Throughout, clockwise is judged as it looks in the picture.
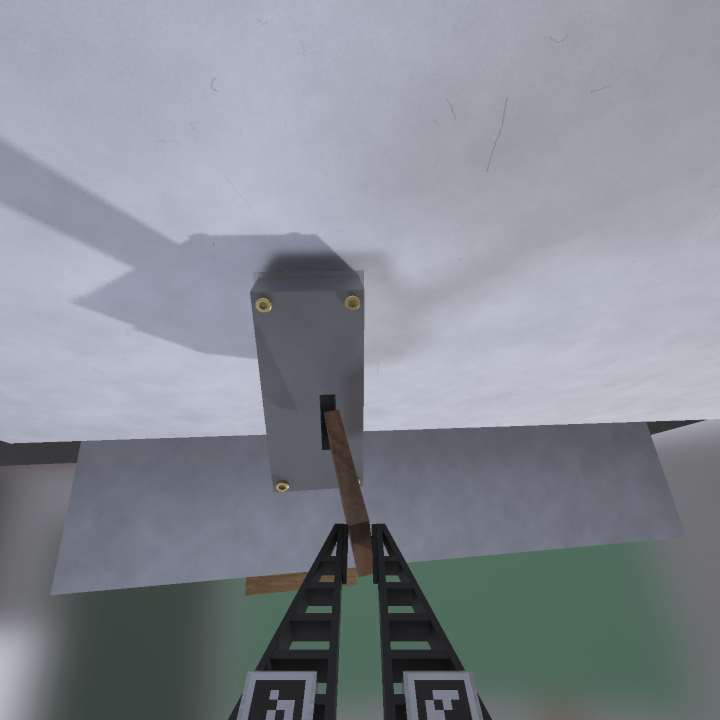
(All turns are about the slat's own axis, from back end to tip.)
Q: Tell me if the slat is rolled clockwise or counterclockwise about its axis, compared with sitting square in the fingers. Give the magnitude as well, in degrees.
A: Counterclockwise, 5°
